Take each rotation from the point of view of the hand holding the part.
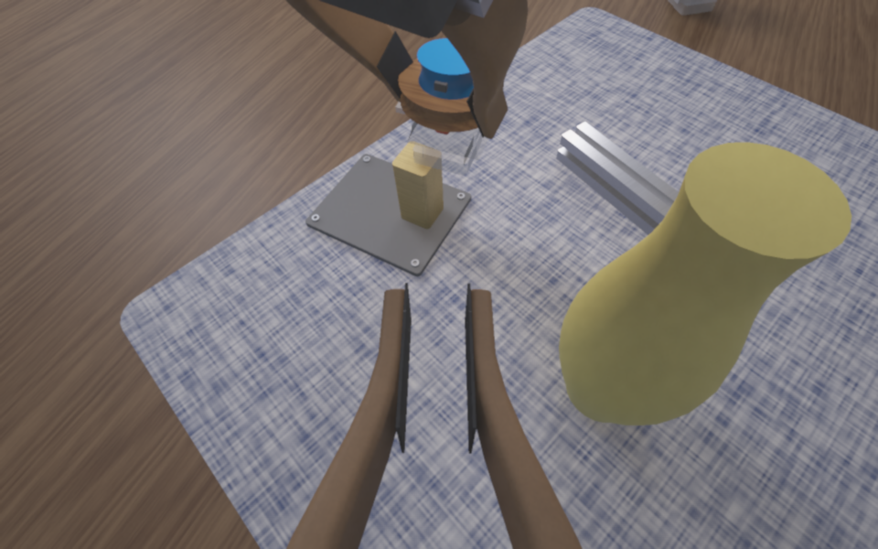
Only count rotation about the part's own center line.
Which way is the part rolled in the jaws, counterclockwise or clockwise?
Counterclockwise
